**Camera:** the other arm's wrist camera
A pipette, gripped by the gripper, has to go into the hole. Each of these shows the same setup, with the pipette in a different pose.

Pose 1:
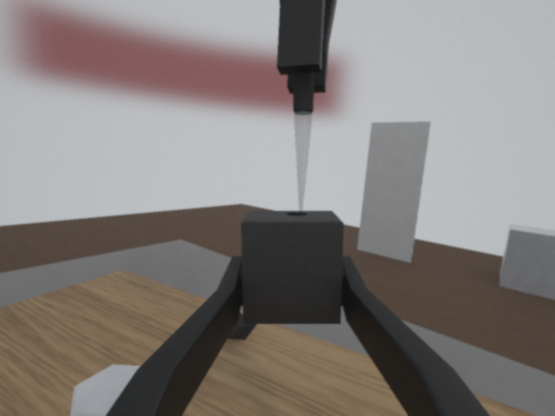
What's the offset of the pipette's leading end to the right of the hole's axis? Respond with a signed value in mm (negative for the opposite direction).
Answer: 1.9
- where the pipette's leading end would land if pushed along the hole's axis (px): (300, 215)
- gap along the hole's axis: 1.8 mm

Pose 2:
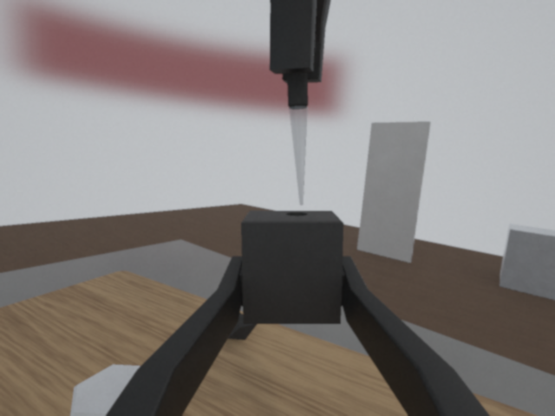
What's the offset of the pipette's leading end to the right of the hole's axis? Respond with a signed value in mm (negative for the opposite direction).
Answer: 2.1
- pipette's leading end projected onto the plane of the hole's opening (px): (301, 214)
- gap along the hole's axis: 4.4 mm

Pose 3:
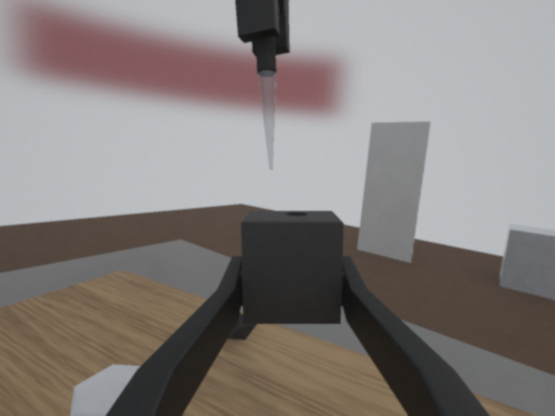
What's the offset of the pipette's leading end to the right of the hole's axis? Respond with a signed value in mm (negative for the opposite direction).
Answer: -11.8
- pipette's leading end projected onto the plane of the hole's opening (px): (271, 213)
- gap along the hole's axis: 20.6 mm

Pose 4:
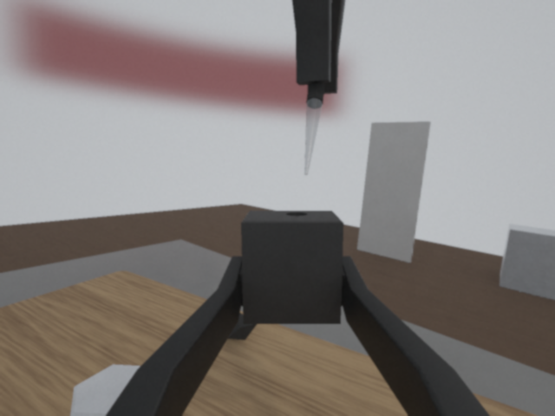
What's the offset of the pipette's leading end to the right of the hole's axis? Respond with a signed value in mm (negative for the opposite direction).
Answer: 4.2
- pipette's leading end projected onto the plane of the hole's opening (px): (305, 212)
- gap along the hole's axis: 18.2 mm

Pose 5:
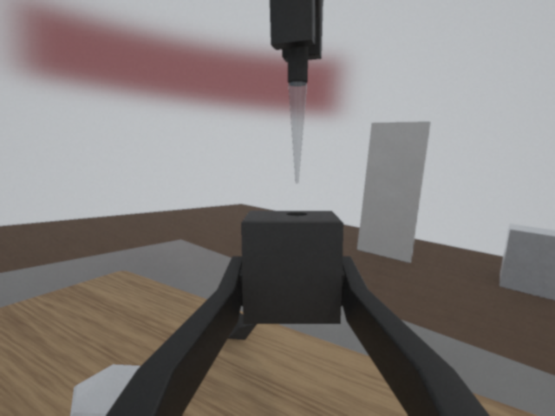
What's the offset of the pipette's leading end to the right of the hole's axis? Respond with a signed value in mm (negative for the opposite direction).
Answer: 0.0
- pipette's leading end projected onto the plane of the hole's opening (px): (296, 214)
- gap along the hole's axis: 14.3 mm

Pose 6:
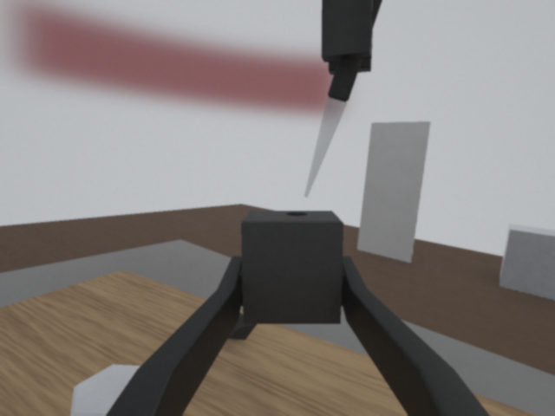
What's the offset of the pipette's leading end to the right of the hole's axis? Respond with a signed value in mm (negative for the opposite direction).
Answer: 4.1
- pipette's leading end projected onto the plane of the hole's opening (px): (305, 214)
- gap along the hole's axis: 8.3 mm

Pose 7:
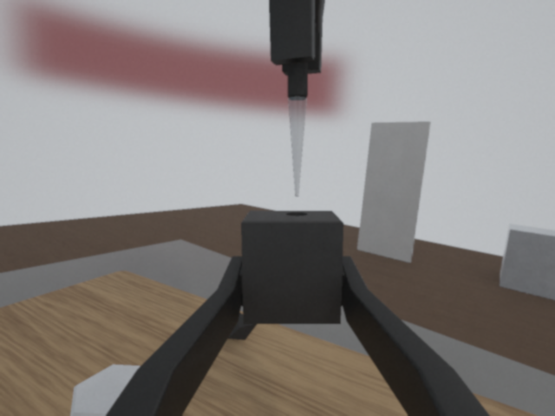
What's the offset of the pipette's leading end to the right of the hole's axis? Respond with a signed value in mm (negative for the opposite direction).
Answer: 0.0
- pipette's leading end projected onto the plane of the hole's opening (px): (296, 214)
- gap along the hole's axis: 8.2 mm

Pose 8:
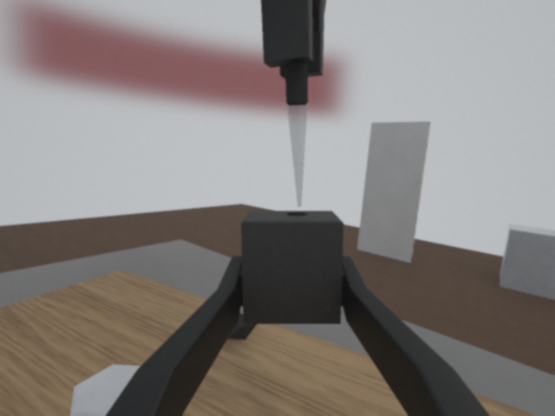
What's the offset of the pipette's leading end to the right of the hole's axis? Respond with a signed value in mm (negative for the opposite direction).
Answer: 1.3
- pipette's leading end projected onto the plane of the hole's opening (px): (299, 215)
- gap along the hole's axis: 4.1 mm
